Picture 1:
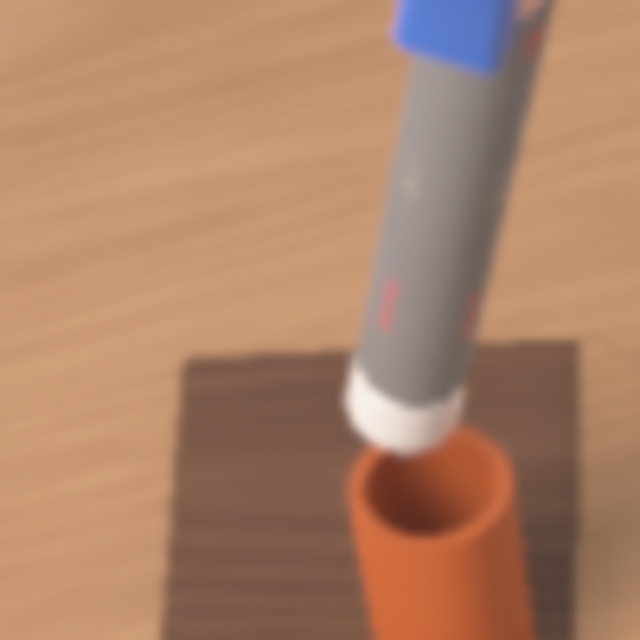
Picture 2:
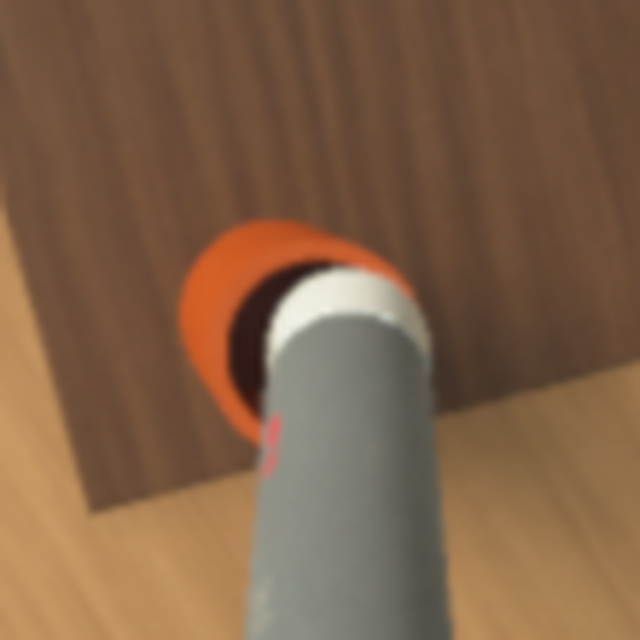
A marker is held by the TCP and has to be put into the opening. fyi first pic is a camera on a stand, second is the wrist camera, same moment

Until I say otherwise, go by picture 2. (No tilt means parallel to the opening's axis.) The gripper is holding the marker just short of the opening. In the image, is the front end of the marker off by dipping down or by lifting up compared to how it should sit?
up
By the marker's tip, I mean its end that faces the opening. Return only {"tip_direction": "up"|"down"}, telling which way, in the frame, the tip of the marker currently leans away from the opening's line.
{"tip_direction": "up"}
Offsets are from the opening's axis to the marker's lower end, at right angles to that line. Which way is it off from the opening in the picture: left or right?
Right
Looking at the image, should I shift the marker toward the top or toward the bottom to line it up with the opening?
Shift it toward the bottom of the image.
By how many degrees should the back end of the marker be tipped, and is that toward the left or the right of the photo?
8°, toward the right.
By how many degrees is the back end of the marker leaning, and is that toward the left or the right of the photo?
8°, toward the left.
